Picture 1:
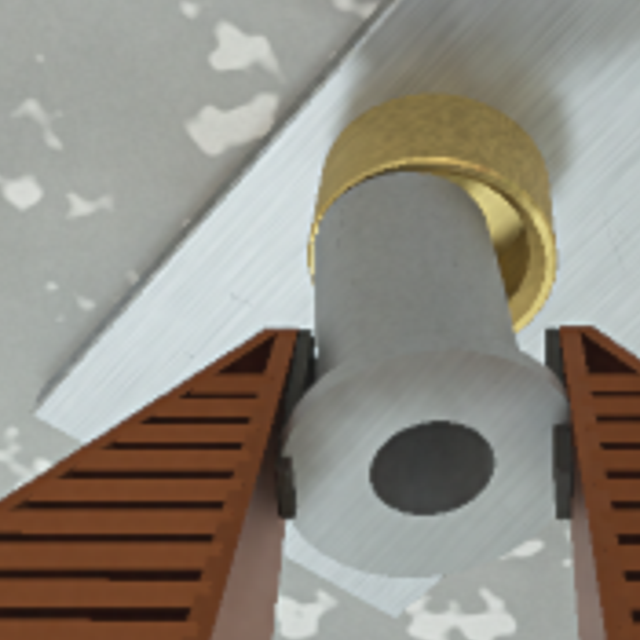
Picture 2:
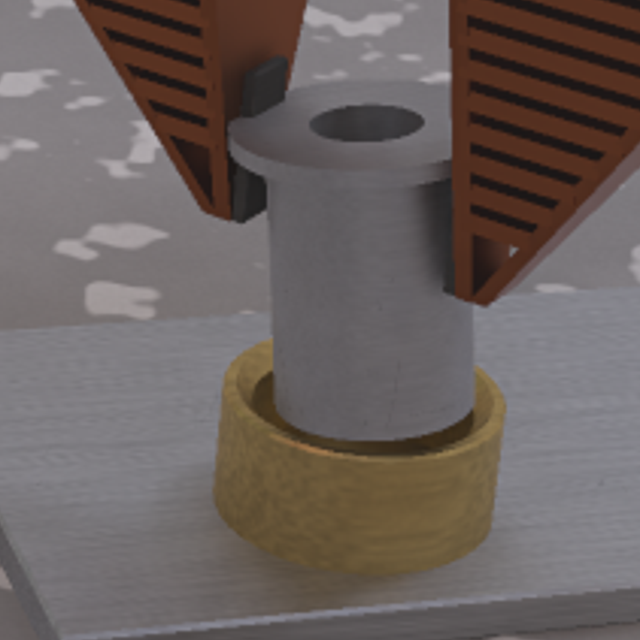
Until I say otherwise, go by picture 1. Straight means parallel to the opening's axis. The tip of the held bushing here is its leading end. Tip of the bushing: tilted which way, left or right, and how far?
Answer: 8° to the left

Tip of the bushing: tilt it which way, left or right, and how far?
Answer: 8° to the right

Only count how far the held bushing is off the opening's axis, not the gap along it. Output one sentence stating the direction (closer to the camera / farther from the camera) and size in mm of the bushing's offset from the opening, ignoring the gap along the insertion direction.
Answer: The bushing is 3.8 mm closer to the camera.

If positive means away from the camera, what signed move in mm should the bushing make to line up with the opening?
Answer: +3.8 mm

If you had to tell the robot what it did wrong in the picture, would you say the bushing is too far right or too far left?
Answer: I'd say it's too far left.

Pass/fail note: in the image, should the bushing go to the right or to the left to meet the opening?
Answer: To the right
